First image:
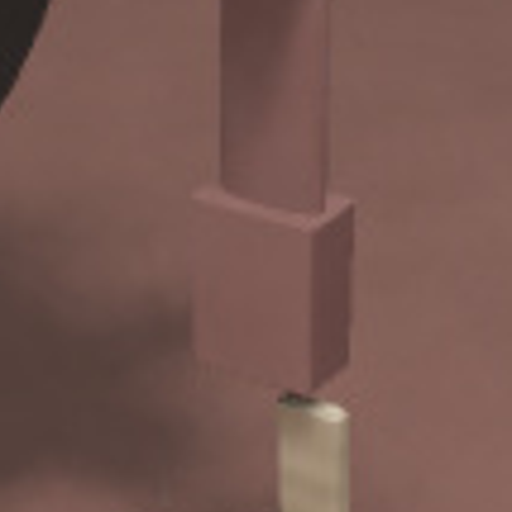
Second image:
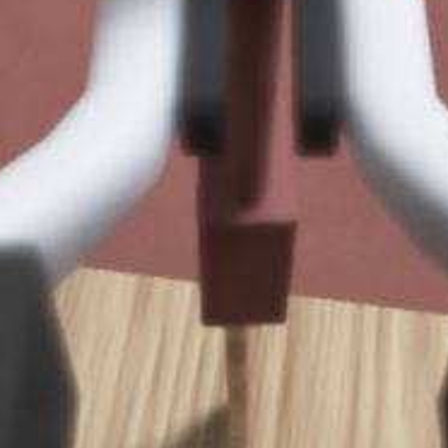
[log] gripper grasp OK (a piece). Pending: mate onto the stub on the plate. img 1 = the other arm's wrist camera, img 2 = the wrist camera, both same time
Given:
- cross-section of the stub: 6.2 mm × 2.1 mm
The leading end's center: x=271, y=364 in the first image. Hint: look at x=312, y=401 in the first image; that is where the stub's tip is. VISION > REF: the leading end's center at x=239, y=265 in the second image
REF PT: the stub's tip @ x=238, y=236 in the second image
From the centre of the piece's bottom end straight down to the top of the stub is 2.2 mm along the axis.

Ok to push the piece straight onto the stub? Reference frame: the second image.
No. Tilt the piece's back end 2° left and 4° to the near side, pivoting on its leading end. Roll it 12° clockwise, as seen from its back end. Move the piece 3.7 mm to the far side. Then slide it straight on.
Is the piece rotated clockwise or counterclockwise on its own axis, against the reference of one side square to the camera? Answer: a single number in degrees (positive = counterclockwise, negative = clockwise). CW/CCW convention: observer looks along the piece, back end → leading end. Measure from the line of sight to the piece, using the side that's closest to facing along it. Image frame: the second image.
6
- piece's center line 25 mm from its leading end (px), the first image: x=274, y=52
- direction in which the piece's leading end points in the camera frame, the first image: [-0.06, 0.79, 0.62]
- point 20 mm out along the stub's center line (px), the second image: x=236, y=92
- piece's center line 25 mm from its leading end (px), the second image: x=252, y=51
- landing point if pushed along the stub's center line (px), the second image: x=240, y=278
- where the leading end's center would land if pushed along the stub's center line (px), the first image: x=271, y=390
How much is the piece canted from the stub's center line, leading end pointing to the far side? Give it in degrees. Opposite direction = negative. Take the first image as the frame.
4
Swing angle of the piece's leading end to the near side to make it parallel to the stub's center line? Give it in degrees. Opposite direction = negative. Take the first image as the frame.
4
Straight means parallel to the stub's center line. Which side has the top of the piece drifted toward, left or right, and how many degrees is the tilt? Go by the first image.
Right, 2°
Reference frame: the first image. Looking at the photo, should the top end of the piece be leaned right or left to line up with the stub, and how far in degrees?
Left, 2°
